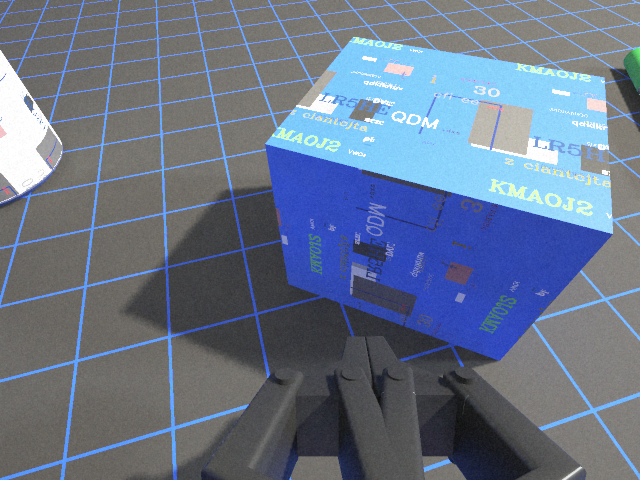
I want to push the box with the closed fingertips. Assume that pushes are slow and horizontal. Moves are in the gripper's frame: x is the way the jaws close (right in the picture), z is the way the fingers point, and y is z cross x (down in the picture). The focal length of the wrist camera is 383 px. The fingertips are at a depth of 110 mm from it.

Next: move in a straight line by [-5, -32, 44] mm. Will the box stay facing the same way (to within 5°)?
No.
